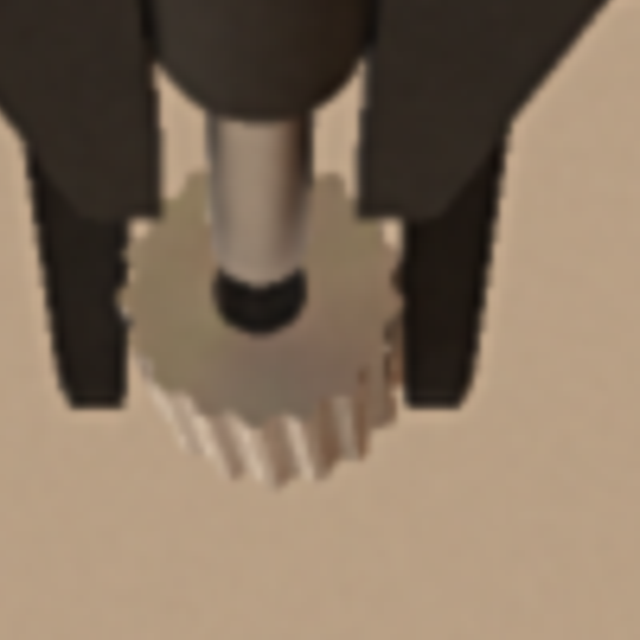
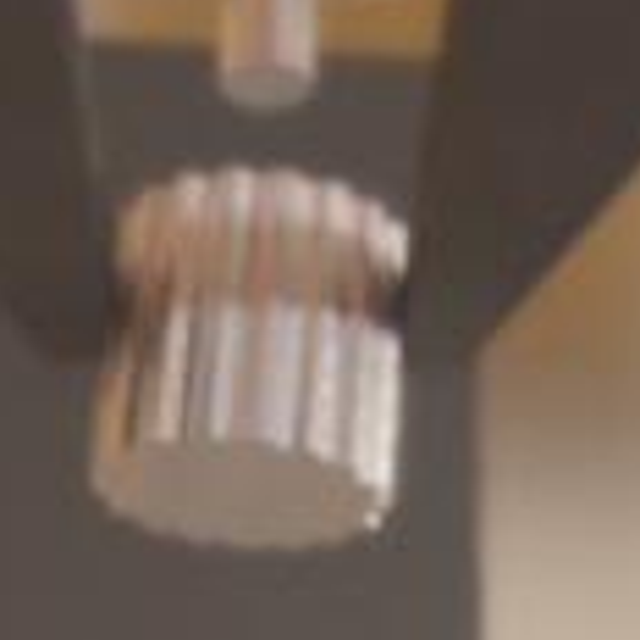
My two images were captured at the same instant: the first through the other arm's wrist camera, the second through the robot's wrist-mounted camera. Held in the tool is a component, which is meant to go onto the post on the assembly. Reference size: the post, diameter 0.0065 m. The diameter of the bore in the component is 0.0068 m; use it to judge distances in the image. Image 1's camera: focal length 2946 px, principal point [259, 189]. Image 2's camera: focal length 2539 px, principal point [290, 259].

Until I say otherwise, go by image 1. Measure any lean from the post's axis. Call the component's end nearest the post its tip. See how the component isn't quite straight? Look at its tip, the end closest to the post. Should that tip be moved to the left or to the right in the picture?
Right

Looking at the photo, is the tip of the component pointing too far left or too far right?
It's pointing too far left.
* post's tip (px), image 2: [266, 85]
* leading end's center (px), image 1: [260, 288]
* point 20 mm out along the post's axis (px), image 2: [263, 334]
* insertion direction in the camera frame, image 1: [0.00, -0.31, -0.95]
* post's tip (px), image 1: [259, 236]
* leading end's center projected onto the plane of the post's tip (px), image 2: [265, 84]
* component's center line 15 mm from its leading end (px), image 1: [275, 345]

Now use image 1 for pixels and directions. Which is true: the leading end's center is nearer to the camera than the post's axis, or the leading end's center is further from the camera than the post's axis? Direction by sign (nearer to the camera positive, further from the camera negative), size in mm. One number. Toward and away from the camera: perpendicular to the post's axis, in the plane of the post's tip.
-0.1
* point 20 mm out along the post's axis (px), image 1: [259, 318]
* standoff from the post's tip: 12.7 mm
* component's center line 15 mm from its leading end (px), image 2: [244, 436]
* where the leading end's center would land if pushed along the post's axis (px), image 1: [260, 234]
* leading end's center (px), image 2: [263, 239]
